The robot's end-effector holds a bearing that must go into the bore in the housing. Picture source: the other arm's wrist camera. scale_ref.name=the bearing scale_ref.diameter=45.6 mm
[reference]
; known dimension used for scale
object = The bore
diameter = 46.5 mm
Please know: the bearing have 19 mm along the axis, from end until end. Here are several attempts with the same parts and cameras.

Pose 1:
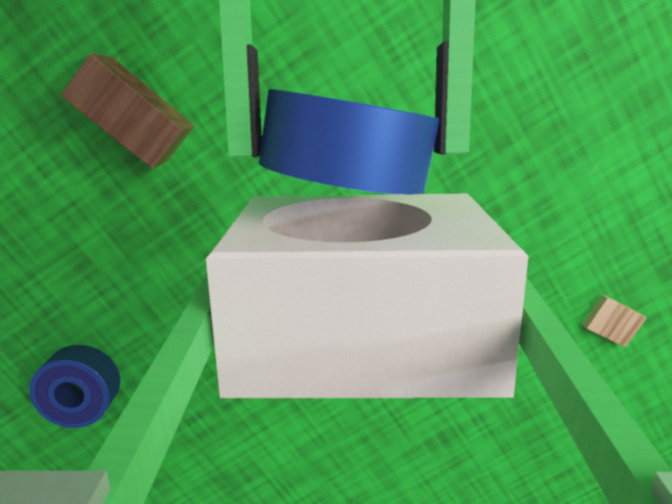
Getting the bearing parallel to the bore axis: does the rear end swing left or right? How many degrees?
11 deg left
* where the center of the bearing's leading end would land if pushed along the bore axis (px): [342, 215]
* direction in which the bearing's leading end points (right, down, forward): [-0.17, 0.95, 0.25]
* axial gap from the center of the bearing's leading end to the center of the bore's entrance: 11 mm

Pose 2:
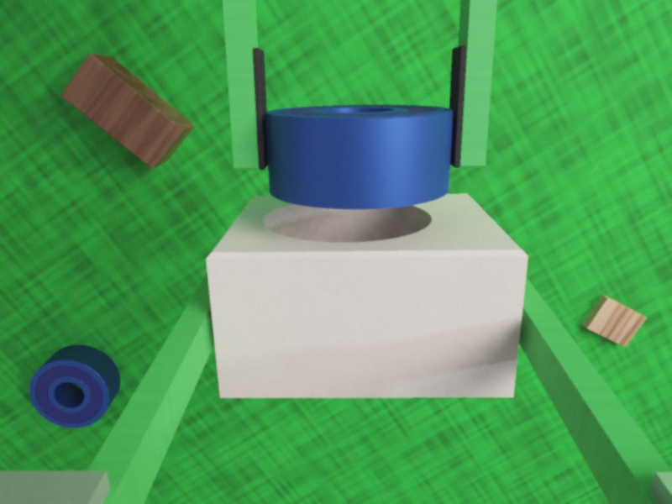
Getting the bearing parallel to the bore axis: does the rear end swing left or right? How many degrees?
0 deg
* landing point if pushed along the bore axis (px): [358, 224]
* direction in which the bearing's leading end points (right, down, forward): [0.02, 0.95, 0.32]
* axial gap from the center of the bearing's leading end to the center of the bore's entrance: 10 mm

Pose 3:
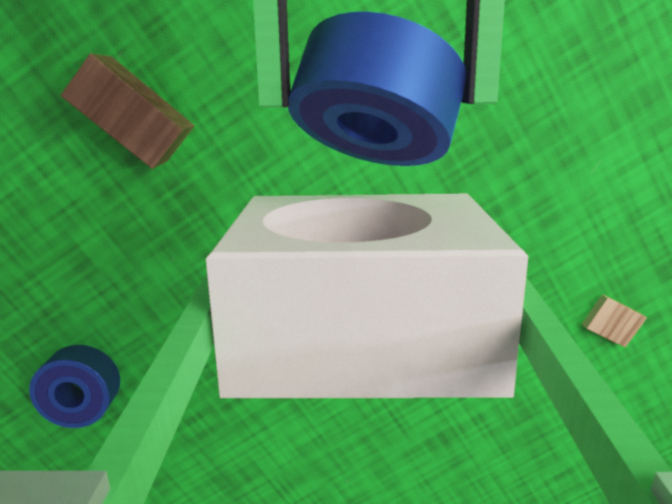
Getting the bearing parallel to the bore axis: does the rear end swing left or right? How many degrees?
16 deg left
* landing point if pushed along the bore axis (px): [367, 211]
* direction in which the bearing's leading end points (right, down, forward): [-0.27, 0.94, -0.20]
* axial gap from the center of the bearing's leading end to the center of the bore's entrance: 23 mm

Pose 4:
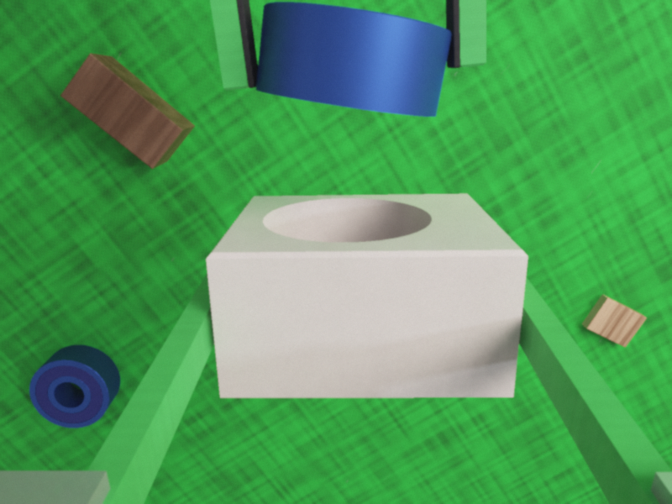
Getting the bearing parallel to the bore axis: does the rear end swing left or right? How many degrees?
9 deg left
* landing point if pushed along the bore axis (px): [347, 219]
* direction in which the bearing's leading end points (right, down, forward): [-0.14, 0.94, 0.31]
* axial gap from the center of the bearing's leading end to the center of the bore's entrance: 31 mm

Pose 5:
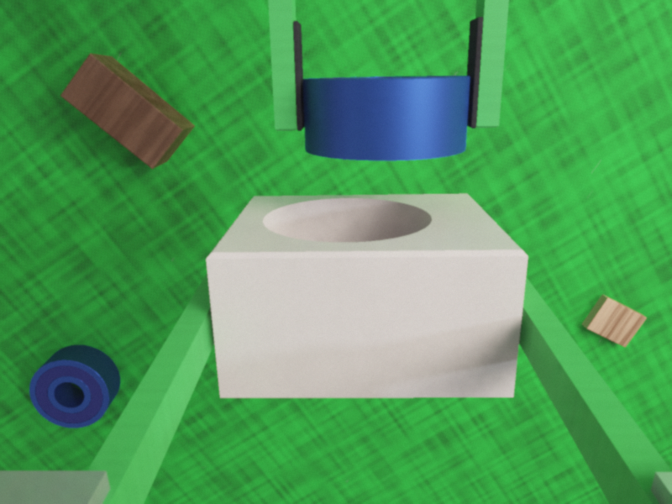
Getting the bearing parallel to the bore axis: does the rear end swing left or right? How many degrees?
0 deg
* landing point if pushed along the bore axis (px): [383, 206]
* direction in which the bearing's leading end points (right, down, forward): [0.02, 0.95, 0.32]
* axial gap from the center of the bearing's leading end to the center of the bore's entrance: 17 mm

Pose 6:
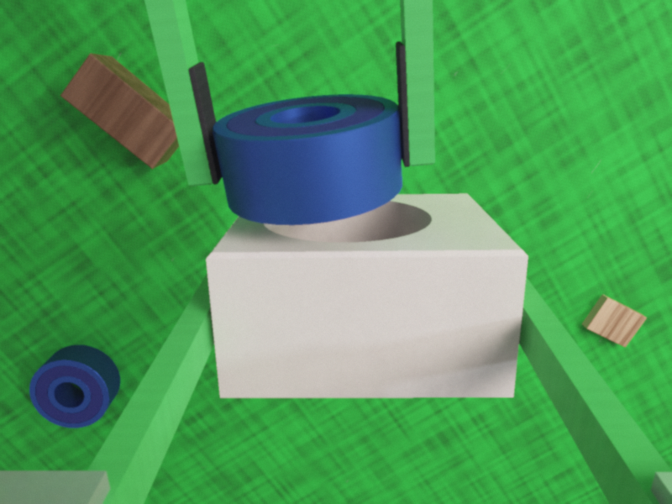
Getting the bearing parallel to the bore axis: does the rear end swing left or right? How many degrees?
5 deg right
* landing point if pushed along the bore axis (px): [315, 223]
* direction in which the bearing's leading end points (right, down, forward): [0.10, 0.89, 0.45]
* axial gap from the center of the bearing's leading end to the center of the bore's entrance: 9 mm

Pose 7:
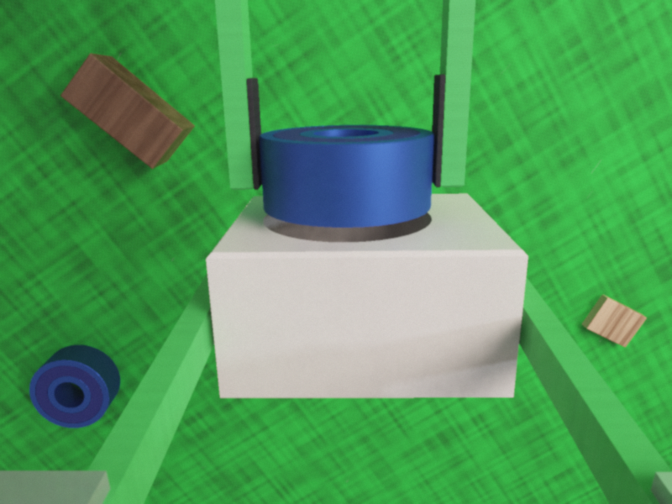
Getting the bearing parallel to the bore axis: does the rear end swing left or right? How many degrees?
0 deg
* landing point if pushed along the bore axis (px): [347, 217]
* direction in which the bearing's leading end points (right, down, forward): [0.02, 0.95, 0.32]
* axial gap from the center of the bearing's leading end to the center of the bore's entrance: 4 mm
